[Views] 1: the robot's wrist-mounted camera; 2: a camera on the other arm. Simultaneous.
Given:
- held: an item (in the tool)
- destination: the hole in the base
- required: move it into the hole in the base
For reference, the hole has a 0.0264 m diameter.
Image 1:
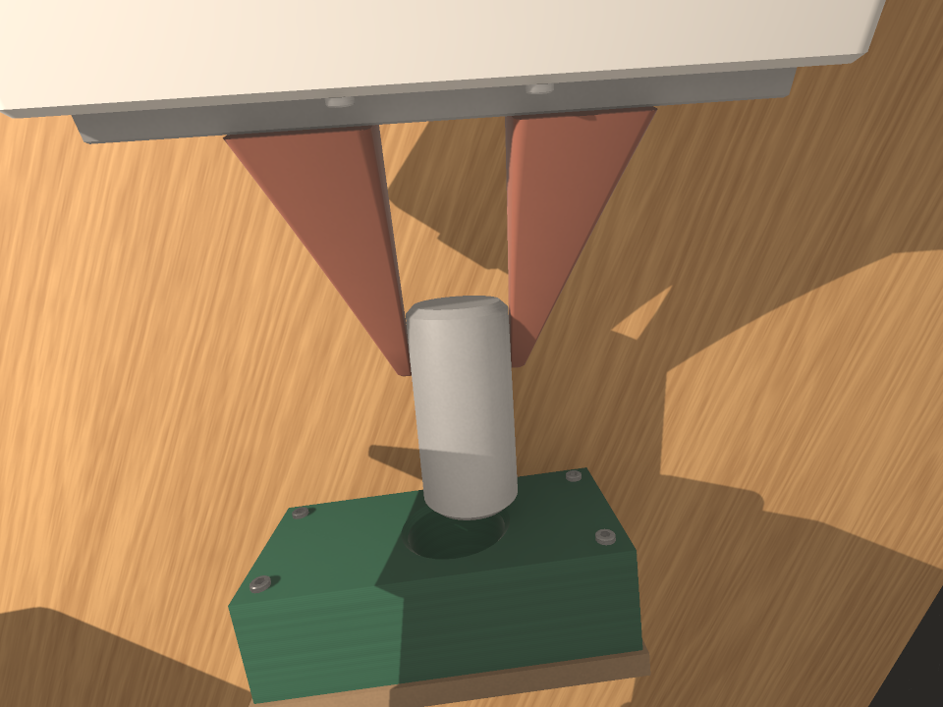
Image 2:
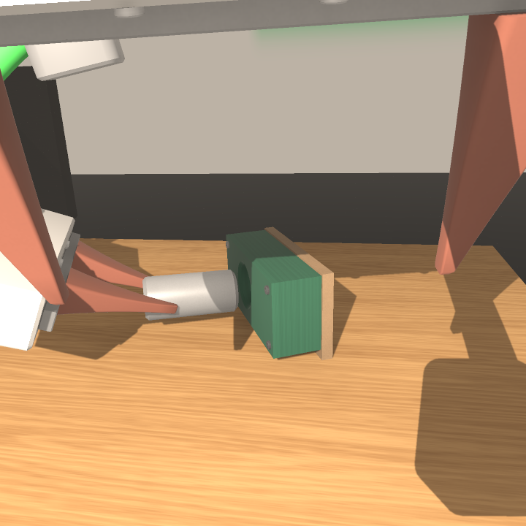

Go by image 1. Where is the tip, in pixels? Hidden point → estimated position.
[471, 497]
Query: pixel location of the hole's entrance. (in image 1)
[455, 524]
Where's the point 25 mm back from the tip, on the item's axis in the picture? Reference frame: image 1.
[464, 413]
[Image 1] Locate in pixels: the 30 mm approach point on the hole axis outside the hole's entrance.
[440, 420]
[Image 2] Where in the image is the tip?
[234, 290]
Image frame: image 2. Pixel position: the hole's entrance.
[244, 285]
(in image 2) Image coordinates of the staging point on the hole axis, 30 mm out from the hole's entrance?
[195, 292]
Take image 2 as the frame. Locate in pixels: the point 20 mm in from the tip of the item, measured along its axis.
[202, 293]
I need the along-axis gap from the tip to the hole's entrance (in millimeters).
4.9
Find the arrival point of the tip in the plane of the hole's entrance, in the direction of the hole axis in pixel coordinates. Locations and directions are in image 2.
[242, 289]
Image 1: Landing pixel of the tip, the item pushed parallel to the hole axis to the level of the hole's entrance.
[473, 513]
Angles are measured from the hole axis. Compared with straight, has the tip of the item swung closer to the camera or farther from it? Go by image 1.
farther
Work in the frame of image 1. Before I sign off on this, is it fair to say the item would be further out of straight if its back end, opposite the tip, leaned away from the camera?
No
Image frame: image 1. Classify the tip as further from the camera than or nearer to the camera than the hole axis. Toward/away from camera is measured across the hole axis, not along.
further
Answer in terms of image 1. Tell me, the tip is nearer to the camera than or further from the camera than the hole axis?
further
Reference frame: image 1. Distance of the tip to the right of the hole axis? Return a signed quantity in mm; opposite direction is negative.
5.4
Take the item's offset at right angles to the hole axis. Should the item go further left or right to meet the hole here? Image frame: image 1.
left
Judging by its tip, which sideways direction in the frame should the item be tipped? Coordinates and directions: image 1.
Right
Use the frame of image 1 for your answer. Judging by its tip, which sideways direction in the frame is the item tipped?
Left
